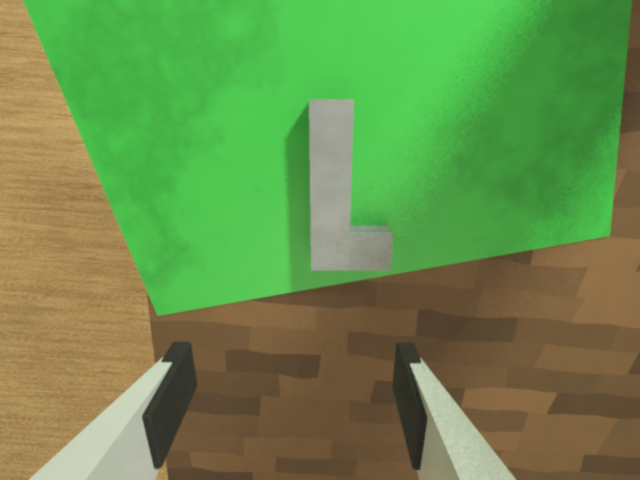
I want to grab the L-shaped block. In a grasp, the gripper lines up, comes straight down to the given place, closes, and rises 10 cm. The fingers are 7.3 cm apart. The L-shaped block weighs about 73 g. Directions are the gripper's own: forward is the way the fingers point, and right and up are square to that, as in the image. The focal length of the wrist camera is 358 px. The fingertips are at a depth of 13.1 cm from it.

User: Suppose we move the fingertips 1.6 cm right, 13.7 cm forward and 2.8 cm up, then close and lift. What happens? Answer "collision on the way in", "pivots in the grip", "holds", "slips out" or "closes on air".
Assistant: holds
